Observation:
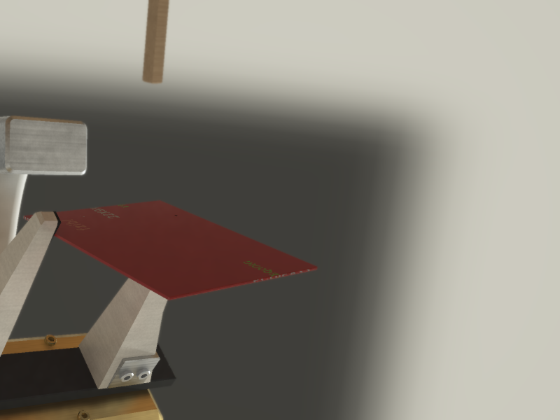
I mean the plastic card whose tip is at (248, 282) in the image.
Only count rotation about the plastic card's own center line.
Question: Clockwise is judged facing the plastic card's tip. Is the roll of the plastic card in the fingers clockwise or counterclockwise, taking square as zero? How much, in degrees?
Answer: counterclockwise, 8°
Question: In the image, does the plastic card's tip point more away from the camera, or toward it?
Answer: toward
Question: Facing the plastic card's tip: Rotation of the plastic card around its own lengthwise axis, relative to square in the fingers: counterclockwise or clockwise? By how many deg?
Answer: counterclockwise, 8°
